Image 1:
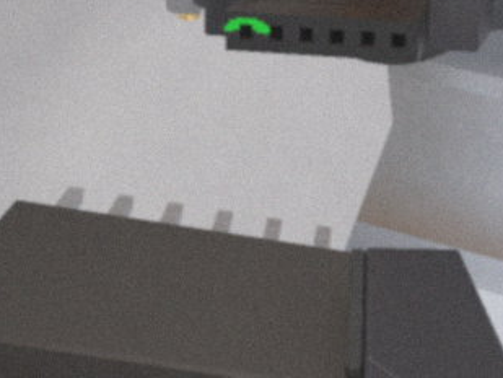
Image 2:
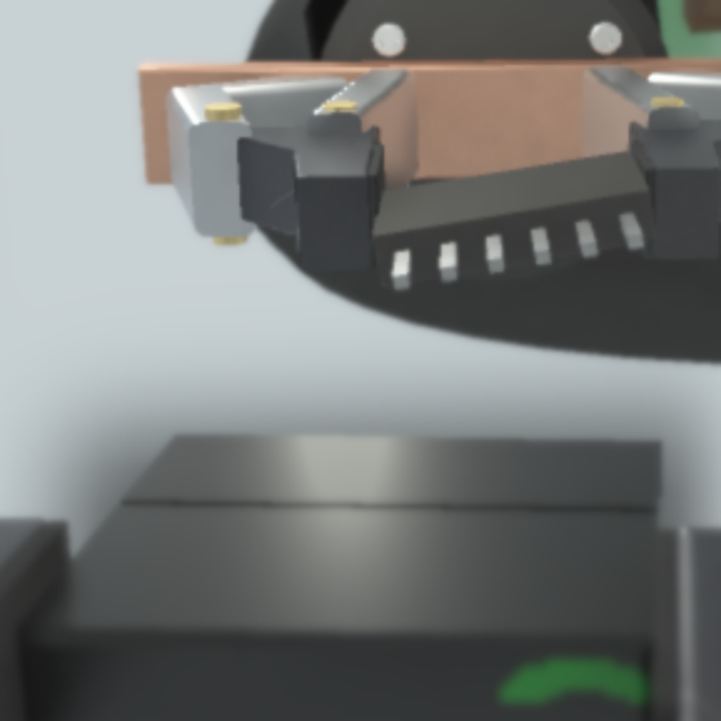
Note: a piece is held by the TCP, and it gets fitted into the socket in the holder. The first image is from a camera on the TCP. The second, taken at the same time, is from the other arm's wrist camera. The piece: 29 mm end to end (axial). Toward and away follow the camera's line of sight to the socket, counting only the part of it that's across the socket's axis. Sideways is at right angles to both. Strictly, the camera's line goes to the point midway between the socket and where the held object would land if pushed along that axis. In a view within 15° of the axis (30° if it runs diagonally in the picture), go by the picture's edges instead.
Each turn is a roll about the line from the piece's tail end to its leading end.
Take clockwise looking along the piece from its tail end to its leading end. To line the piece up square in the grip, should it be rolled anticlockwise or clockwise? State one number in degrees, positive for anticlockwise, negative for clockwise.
8
